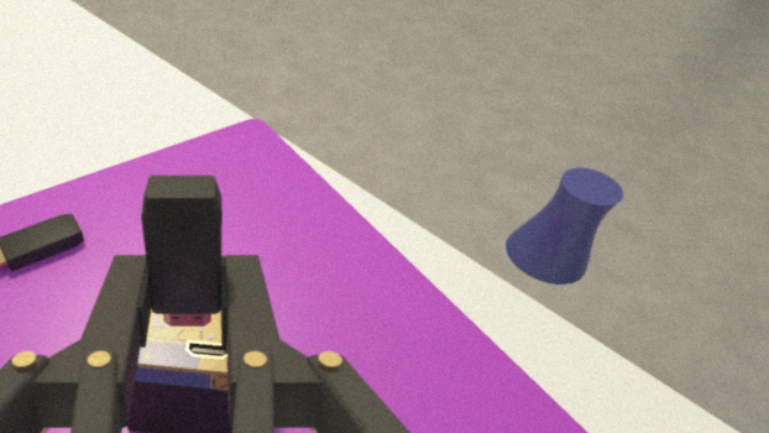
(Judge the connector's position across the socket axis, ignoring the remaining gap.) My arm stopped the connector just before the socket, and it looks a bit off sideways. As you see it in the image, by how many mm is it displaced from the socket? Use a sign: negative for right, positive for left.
+6.3 mm
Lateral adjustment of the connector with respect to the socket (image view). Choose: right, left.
Right
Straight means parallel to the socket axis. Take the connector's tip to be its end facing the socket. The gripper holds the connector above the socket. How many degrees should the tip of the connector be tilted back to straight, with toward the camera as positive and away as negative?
-3°
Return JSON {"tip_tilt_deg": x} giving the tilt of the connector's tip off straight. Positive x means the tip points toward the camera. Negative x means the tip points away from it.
{"tip_tilt_deg": 3}
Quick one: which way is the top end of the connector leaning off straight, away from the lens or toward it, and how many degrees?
Away from the lens, 3°
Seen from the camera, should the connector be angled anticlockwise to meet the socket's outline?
No
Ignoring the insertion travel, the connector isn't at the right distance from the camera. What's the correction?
Move it farther from the camera.
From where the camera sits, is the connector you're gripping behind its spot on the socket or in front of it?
In front
